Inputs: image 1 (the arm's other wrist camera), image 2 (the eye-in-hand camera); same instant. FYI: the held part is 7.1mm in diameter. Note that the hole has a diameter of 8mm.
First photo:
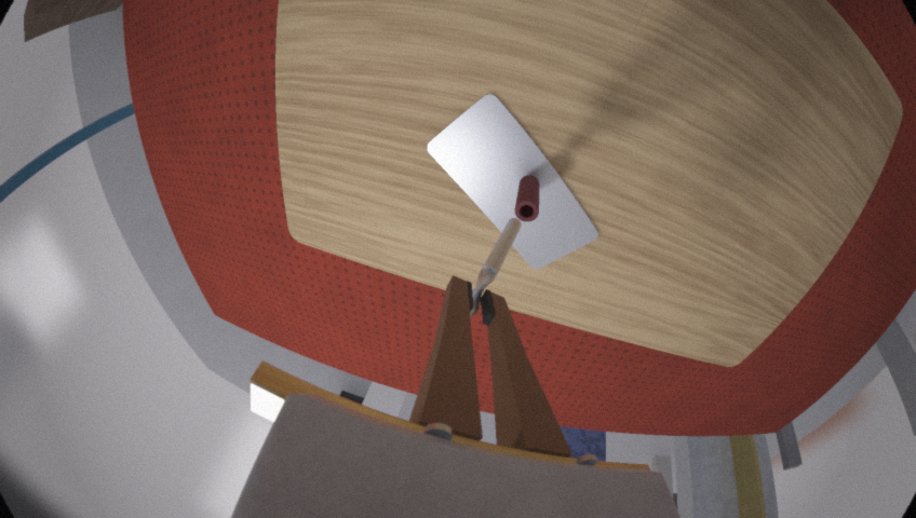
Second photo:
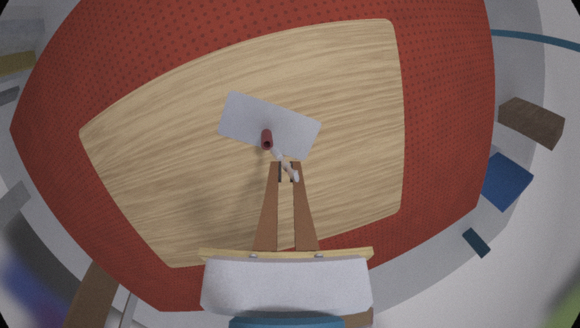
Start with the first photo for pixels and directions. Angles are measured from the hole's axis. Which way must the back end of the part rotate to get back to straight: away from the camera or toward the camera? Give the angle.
Toward the camera, 7°
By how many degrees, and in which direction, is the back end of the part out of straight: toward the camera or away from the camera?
7°, away from the camera
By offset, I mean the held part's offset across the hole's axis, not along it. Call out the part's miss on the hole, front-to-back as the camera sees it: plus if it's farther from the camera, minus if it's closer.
-2.2 mm
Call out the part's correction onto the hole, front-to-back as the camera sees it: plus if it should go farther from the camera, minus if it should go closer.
+2.2 mm
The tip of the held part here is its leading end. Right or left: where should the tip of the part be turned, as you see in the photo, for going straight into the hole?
left
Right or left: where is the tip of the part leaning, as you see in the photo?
right
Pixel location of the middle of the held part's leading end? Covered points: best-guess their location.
(515, 222)
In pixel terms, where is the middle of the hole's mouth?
(526, 211)
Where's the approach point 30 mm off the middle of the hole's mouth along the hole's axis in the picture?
(523, 241)
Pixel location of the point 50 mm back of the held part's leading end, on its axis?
(477, 293)
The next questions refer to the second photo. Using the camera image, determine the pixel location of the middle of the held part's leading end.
(273, 150)
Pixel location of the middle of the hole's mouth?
(267, 144)
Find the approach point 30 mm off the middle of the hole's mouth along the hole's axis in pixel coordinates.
(267, 156)
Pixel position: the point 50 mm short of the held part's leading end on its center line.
(284, 163)
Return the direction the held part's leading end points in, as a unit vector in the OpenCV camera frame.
[-0.26, -0.26, 0.93]
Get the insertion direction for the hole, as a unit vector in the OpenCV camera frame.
[-0.13, -0.45, 0.88]
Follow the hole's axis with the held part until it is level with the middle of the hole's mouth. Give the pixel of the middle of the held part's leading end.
(272, 144)
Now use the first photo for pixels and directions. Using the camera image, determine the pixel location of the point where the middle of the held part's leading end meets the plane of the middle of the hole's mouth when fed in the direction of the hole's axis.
(517, 207)
